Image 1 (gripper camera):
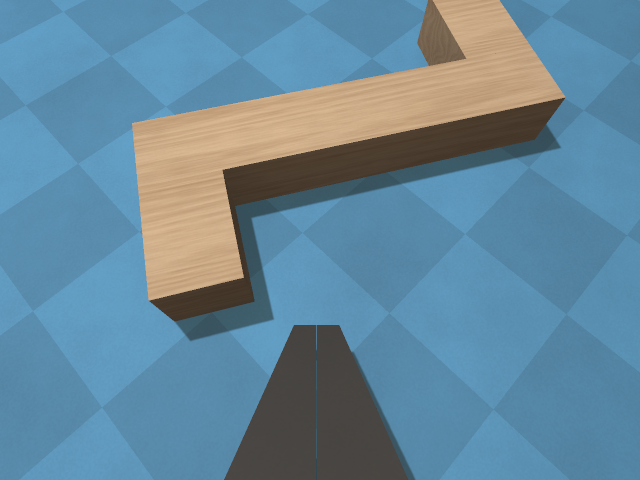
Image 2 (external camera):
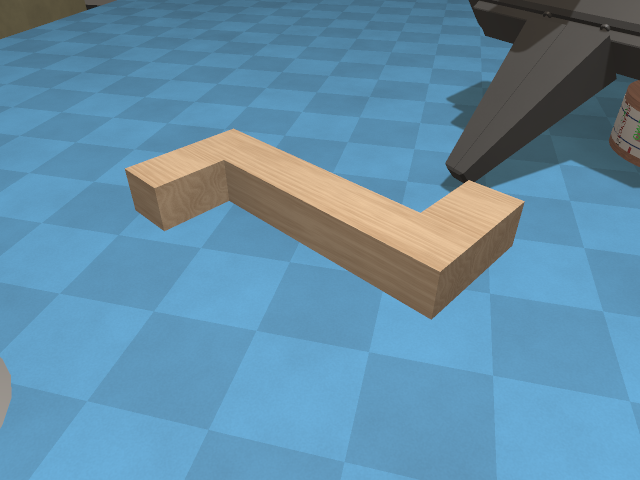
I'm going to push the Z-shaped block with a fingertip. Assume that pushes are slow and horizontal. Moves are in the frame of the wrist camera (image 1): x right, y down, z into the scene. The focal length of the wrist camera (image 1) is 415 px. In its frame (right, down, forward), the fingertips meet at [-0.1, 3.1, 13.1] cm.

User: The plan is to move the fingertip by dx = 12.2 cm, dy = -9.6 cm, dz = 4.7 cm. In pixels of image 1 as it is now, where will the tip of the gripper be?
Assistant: [602, 86]

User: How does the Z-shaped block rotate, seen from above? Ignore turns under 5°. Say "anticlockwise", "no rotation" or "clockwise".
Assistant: no rotation
